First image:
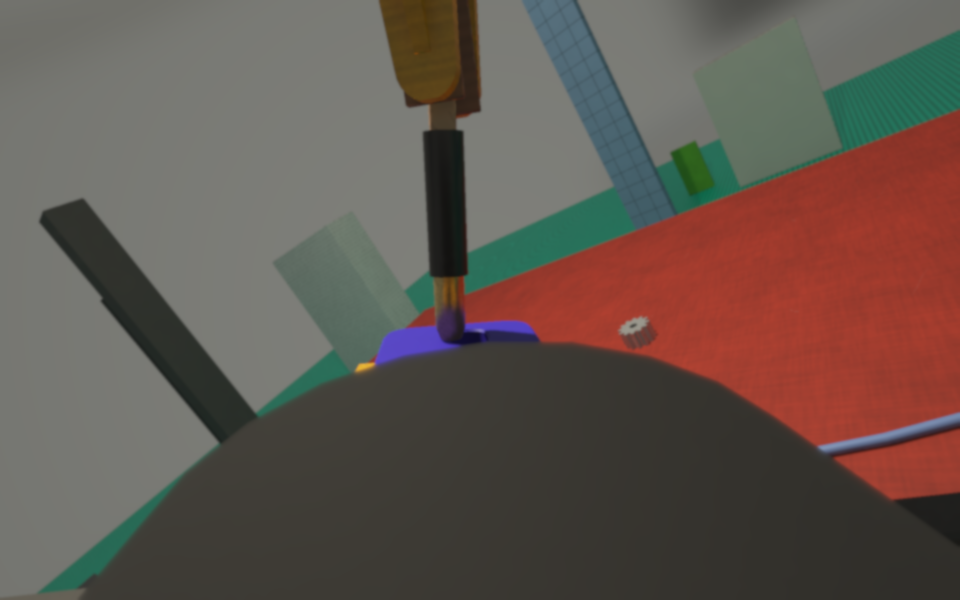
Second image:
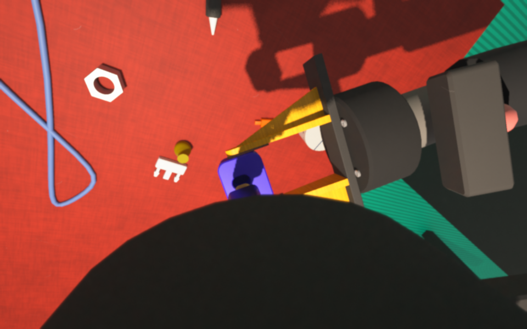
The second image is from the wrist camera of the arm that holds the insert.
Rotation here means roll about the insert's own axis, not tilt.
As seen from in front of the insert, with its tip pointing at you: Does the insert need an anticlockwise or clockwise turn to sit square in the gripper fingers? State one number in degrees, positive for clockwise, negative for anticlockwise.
-15.3
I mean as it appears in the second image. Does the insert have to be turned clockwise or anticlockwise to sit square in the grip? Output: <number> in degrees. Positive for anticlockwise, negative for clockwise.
-15.3
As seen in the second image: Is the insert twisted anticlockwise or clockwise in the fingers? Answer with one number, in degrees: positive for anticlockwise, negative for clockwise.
15.3
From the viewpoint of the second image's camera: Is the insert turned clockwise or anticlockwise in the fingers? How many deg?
anticlockwise, 15.3°
